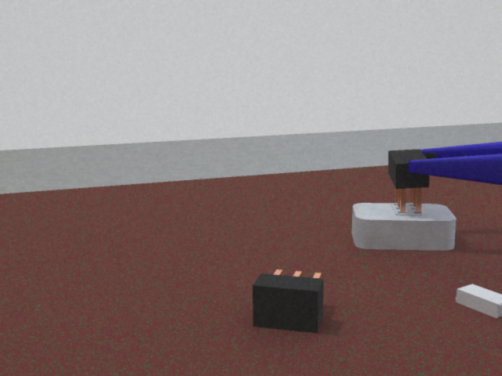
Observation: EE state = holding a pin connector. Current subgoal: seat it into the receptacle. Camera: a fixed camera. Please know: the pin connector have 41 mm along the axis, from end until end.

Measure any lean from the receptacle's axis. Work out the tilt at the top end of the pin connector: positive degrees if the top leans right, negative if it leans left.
-2°
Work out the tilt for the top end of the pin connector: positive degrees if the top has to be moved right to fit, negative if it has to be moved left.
+2°
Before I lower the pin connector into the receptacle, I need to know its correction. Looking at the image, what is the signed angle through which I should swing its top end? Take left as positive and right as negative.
-2°
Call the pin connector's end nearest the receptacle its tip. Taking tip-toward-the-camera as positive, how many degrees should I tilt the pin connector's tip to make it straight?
7 degrees
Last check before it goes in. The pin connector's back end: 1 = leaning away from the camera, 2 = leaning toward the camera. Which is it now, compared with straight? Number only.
2
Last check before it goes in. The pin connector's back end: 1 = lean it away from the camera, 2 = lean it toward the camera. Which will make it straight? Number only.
1
